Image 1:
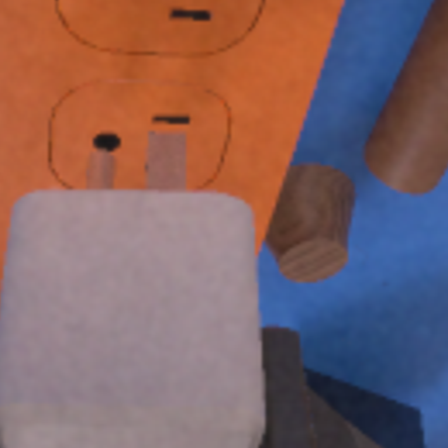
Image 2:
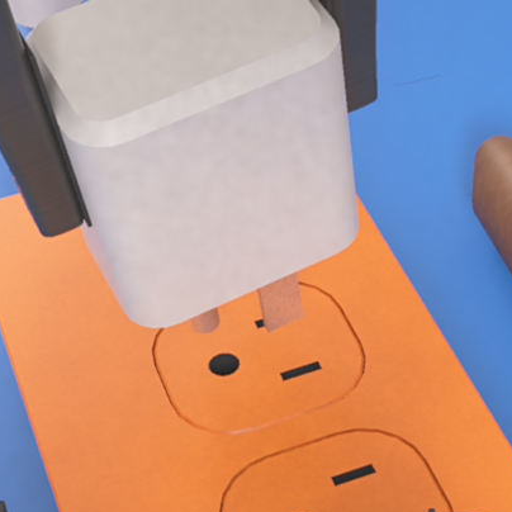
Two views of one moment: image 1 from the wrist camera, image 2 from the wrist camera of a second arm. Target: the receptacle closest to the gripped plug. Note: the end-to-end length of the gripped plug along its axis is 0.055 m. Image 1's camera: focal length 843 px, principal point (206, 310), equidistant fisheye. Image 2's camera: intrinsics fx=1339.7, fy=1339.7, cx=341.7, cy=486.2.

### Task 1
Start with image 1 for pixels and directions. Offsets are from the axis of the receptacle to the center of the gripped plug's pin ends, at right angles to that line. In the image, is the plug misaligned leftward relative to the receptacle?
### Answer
Yes
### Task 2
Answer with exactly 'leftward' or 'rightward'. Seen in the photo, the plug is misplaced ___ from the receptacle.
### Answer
leftward
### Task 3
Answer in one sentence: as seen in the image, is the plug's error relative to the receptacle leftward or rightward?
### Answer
Its error is leftward.
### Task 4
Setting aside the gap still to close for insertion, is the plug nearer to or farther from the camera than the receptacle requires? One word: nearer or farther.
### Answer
nearer
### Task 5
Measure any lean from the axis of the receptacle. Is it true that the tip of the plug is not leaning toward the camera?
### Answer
No
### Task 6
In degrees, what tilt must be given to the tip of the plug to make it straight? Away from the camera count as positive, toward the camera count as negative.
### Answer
+3°
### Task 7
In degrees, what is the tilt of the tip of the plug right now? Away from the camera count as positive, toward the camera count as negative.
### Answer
-3°
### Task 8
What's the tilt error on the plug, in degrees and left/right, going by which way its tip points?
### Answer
4° right
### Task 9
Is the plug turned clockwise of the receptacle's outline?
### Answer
No.
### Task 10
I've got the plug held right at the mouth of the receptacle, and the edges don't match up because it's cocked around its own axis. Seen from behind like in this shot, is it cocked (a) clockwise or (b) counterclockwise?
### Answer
b
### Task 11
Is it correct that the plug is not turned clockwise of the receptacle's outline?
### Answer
Yes
